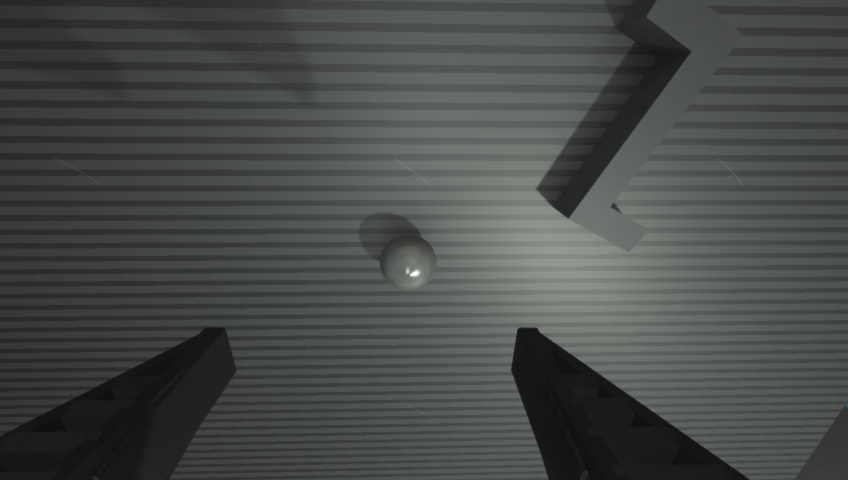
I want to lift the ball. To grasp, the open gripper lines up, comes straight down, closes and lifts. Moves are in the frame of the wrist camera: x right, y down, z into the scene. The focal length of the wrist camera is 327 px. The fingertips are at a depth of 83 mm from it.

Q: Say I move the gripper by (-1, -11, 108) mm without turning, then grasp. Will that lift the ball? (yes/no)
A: yes

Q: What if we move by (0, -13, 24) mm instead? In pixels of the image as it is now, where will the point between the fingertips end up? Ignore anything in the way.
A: (385, 284)

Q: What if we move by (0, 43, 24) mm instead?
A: (385, 457)

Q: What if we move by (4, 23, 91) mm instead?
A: (407, 334)

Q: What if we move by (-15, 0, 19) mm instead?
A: (334, 329)

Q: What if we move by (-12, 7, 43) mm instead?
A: (359, 331)

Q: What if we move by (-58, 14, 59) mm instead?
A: (261, 335)

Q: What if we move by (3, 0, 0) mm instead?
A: (388, 349)
